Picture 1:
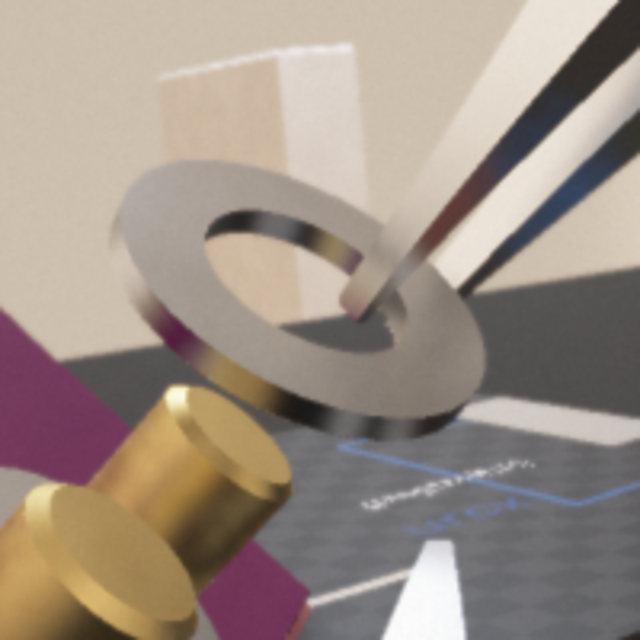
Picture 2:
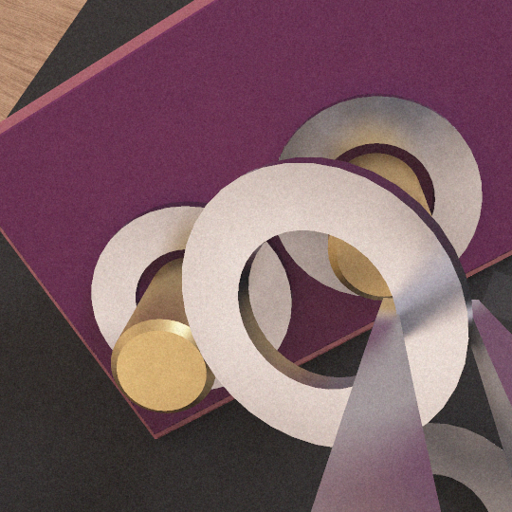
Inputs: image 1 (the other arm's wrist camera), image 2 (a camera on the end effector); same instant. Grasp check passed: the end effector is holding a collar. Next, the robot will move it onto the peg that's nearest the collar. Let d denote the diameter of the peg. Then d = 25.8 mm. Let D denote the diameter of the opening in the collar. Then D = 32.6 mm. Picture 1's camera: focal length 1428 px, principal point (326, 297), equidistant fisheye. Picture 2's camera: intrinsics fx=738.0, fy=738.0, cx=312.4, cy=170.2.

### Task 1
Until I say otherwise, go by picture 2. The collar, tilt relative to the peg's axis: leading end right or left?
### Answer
Right
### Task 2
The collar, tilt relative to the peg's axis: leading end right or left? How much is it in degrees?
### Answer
Right, 20 deg
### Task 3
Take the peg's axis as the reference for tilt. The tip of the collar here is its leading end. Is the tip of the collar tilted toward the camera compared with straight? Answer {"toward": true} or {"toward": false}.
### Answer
{"toward": false}
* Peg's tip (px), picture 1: (238, 434)
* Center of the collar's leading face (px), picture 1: (295, 302)
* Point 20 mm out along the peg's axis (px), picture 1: (320, 343)
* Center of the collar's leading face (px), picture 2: (323, 301)
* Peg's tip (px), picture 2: (384, 252)
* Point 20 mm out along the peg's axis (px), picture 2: (390, 290)
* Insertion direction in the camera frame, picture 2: [0.03, -0.27, 0.96]
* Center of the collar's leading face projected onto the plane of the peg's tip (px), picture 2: (325, 253)
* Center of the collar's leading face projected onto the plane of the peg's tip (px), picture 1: (188, 422)
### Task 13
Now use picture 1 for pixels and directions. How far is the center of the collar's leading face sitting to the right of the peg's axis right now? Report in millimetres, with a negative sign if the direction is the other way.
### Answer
-7.0
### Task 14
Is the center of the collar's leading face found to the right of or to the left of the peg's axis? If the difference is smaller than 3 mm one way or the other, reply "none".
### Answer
Left
